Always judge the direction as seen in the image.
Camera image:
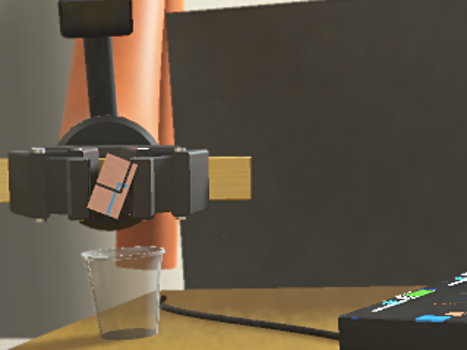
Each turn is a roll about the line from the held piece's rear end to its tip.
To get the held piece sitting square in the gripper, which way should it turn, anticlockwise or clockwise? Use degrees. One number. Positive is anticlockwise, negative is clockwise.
22
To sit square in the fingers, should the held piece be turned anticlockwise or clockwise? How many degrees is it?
22 degrees anticlockwise
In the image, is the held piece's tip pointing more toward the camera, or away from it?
toward
